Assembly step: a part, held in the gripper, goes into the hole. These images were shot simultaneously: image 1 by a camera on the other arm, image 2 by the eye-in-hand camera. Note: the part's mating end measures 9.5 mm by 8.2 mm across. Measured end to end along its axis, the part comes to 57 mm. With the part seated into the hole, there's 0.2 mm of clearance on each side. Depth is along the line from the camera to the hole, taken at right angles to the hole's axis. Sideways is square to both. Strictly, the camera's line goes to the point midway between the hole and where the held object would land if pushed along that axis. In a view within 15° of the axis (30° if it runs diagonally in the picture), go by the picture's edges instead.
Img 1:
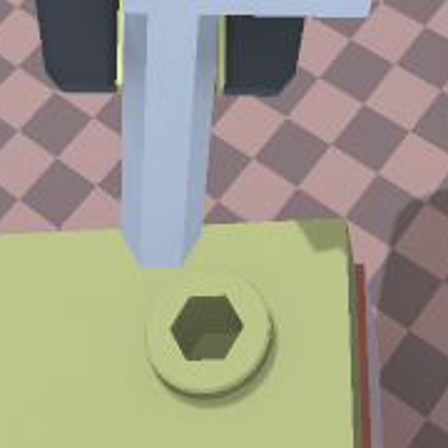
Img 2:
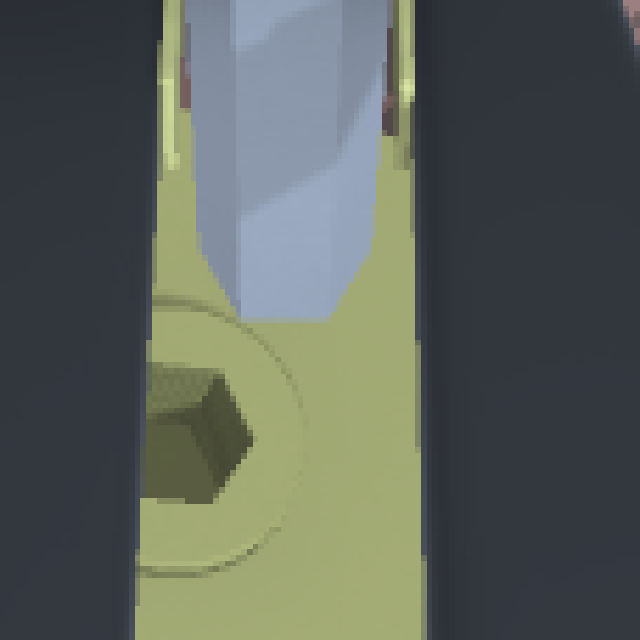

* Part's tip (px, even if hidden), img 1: (161, 236)
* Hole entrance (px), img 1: (206, 327)
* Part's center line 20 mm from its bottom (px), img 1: (165, 145)
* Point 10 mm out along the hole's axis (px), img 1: (194, 292)
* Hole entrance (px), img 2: (176, 432)
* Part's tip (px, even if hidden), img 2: (284, 251)
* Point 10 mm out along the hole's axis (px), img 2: (206, 382)
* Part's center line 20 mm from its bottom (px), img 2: (286, 111)
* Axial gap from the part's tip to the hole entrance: 28.2 mm
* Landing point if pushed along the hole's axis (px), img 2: (192, 407)
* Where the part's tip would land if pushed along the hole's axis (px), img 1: (199, 340)
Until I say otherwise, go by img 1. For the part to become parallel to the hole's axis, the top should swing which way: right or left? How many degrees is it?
11.0° left
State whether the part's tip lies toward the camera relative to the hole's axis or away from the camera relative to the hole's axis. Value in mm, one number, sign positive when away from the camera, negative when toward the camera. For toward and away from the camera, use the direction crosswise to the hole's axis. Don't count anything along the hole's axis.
-1.3
